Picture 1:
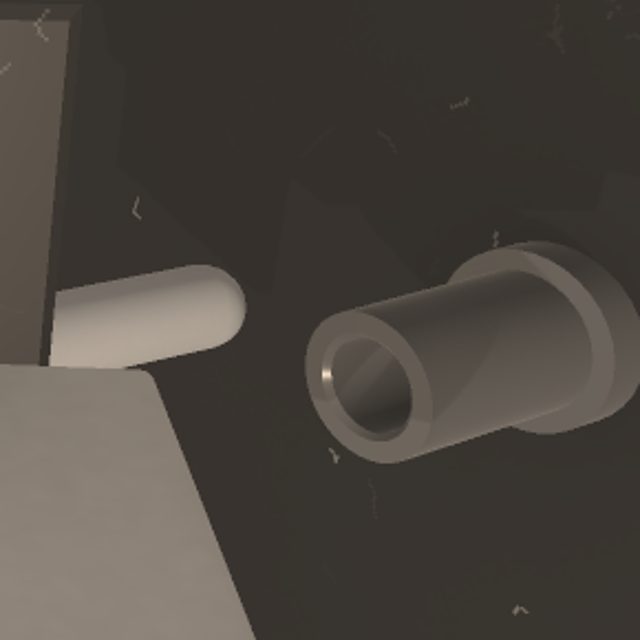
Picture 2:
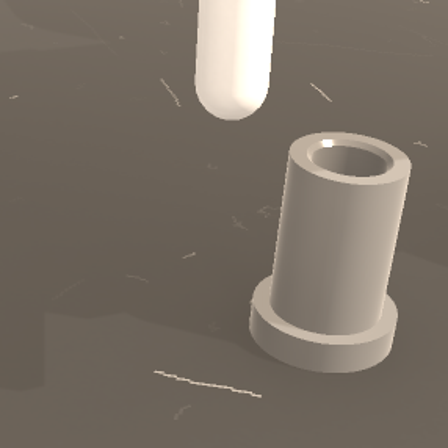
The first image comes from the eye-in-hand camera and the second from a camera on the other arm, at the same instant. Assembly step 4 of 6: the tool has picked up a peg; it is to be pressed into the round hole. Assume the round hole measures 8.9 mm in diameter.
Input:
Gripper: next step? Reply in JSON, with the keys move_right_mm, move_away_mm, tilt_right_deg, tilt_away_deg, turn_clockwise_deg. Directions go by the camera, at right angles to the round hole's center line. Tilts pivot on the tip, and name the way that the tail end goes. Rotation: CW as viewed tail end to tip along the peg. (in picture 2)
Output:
{"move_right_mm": 14.2, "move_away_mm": 0.1, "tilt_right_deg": 2, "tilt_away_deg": -1, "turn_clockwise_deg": 0}

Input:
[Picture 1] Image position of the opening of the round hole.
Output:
(365, 387)

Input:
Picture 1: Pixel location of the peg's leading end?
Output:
(234, 299)

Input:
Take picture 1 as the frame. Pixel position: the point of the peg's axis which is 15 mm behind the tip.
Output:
(105, 326)

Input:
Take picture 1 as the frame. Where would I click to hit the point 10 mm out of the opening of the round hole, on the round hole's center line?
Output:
(279, 412)

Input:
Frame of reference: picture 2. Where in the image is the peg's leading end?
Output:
(229, 116)

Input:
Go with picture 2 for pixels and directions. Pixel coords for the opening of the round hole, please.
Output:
(350, 157)

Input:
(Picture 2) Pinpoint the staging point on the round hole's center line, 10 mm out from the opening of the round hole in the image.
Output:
(364, 73)

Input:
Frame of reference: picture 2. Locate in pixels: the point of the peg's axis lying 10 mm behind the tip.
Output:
(235, 29)

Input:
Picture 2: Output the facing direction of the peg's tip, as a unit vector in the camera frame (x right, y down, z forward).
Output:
[-0.06, 0.83, 0.56]

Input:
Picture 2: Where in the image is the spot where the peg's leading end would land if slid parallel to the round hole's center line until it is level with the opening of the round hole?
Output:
(226, 141)

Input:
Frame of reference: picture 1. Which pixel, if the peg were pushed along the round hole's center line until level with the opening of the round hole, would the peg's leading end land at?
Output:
(258, 293)

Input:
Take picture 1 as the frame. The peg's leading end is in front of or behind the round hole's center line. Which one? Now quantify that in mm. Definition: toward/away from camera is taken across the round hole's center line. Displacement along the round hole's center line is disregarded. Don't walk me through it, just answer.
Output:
behind, 9 mm

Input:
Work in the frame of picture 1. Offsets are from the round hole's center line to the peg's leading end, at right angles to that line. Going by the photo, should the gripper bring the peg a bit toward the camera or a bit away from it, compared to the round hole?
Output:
A bit toward the camera, 9 mm.
